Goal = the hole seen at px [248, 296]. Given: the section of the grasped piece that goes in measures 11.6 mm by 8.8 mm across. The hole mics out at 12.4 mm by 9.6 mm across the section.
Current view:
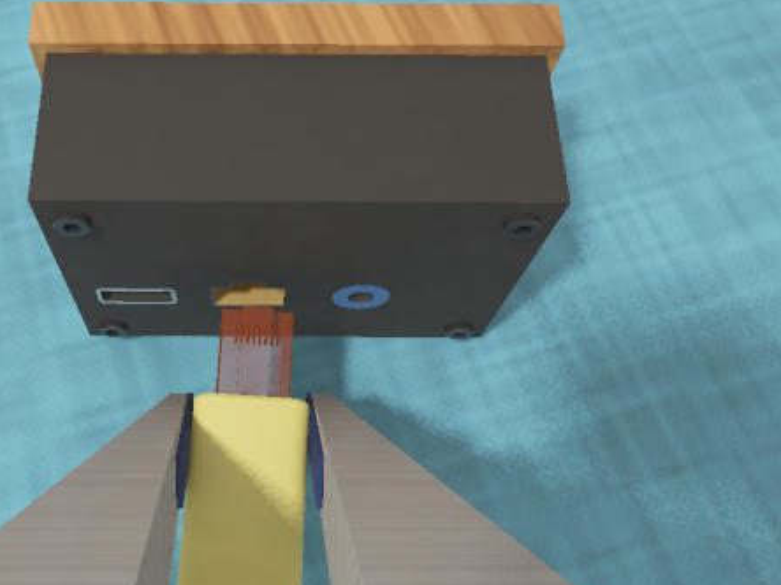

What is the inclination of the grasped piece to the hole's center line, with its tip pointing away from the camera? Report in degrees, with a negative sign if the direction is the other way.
-4.2
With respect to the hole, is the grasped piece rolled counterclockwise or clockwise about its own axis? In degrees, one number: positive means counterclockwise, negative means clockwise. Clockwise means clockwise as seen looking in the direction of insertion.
0.0
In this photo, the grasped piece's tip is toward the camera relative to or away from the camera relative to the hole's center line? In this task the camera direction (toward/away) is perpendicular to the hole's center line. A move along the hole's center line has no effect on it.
toward
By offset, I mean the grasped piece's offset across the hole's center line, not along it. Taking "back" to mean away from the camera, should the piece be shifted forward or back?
back
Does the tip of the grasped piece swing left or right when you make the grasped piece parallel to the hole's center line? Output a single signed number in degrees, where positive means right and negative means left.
-3.6
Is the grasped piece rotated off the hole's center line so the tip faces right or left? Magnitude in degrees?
3.6° right
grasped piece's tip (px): (258, 315)
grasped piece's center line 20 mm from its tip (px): (249, 435)
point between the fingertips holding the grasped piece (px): (249, 414)
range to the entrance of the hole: 15.4 cm
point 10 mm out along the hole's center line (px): (248, 349)
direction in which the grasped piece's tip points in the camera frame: [0.07, -0.94, 0.34]
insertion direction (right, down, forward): [0.01, -0.91, 0.41]
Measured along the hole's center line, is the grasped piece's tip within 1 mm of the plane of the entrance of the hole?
no
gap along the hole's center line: 7.3 mm
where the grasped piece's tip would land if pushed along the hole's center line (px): (258, 275)
